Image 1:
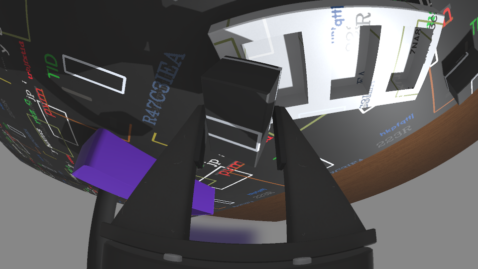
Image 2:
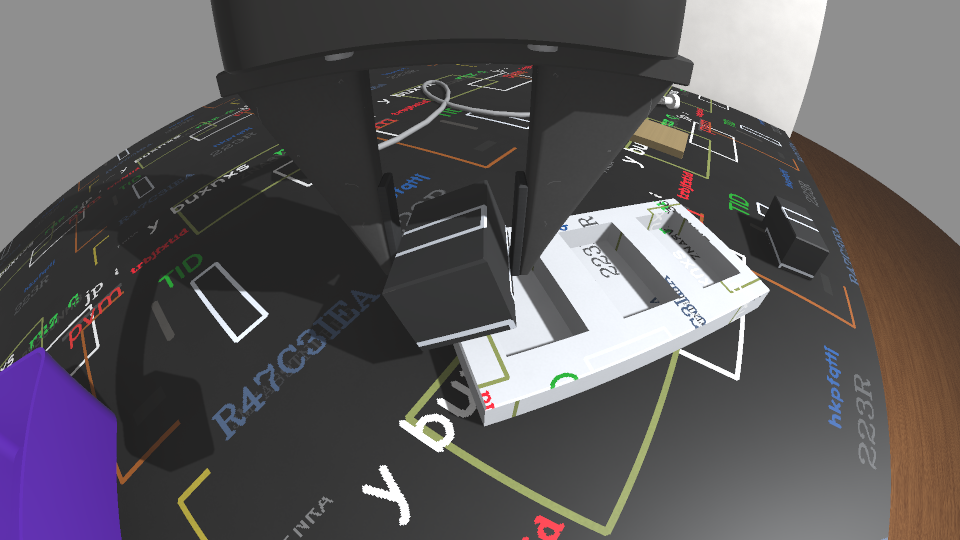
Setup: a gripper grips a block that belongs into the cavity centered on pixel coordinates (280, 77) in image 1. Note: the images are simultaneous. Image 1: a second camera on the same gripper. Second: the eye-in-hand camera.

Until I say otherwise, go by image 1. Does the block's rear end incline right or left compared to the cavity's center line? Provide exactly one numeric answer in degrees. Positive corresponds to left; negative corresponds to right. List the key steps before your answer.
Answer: Leading end at (249, 101)
20 mm back along its center line: (235, 125)
If it were straight, that would be at (250, 131)
The difference has a component of 14.3 px left
At about 2.13 px/mm, that's 14.3 / 2.13 = 6.7 mm
Its rear end leans asin(6.7 / 20) = 20° that way, so its leading end points right
Answer: 20
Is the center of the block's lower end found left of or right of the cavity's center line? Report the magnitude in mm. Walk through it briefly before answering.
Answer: Leading end at (249, 101), cavity at (280, 77)
Gap along the axis ≈ 10.5 mm
Pushed straight in, it lands at (249, 88)
Its miss has a component of 32.2 px left
Scale that way ≈ 1.77 px/mm
Offset = 32.2 / 1.77 = 18.2 mm
Answer: 18.2 mm left
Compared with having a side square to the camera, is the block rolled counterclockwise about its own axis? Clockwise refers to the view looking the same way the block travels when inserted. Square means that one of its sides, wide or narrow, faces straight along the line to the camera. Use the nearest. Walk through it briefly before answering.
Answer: Across its leading end, its midline runs from (227, 95) to (273, 107)
Square to the camera, that would run from (229, 88) to (270, 113)
So it's rolled about 21° counterclockwise
Answer: Yes
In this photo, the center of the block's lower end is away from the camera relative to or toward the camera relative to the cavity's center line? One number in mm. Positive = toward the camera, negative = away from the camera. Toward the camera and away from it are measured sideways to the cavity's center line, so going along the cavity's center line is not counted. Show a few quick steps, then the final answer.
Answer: Image 1: leading end at (249, 101), cavity at (280, 77)
Image 2: leading end at (471, 285), cavity at (518, 288)
Let g be the gap along the axis, d the offset away from image 1's camera, and s the offset to the right in image 1
s ≈ -18.2 mm
In image 1 it looks 8.6 mm out along the axis: 0.63 g + 0.77 d + 0.11 s = 8.6
In image 2 it looks -1.0 mm out along the axis: 0.7 g - 0.67 d + 0.26 s = -1.0
Solving: g = 10.4 mm, d = 5.3 mm
Answer: -5.3
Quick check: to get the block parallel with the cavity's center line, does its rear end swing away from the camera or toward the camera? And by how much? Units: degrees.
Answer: 12° away
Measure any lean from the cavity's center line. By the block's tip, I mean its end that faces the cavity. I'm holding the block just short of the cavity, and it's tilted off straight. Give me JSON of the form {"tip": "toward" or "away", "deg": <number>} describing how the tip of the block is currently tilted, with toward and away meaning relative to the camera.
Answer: {"tip": "away", "deg": 12}
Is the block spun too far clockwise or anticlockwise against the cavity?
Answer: clockwise
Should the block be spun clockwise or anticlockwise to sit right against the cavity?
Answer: anticlockwise
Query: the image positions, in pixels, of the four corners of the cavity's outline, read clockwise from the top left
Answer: (240, 44), (301, 31), (308, 103), (264, 111)
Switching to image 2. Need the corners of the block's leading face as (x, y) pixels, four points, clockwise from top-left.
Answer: (442, 256), (507, 236), (514, 328), (425, 350)
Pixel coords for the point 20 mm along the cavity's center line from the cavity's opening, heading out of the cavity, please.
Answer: (524, 245)
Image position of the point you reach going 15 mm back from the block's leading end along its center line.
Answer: (452, 248)
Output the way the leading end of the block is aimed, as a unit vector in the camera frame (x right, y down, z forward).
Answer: [0.36, 0.75, 0.56]
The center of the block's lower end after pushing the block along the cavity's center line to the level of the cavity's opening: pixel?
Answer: (471, 307)
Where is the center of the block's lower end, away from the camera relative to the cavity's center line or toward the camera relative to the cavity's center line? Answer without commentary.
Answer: Toward
